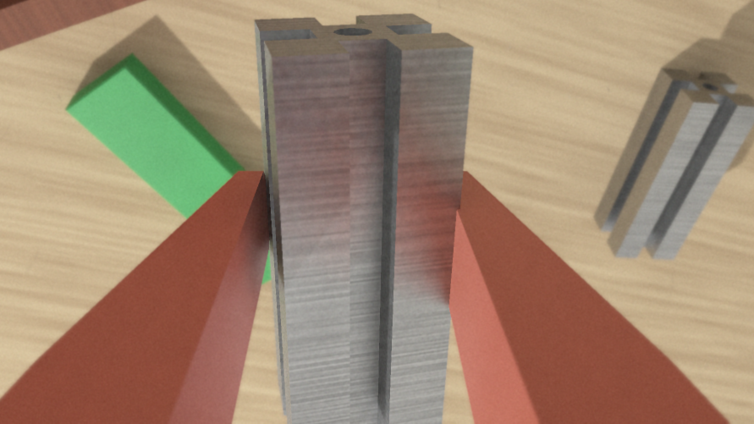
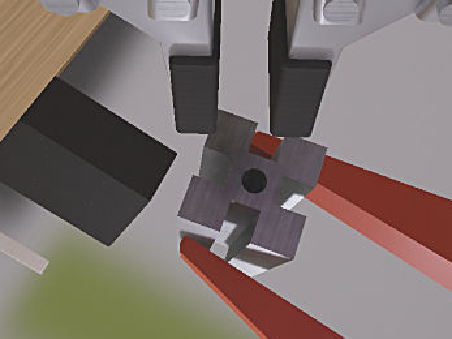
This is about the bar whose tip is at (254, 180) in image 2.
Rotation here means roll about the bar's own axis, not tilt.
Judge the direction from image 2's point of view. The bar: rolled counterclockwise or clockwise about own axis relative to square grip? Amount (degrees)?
Counterclockwise, 13°
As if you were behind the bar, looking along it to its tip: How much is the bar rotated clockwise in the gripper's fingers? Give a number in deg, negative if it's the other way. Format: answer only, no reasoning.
+13
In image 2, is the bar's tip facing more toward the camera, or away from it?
Toward
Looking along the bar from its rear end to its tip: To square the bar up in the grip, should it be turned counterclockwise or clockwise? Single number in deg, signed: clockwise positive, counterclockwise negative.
-13
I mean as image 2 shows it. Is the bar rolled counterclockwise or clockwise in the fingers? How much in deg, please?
Counterclockwise, 13°
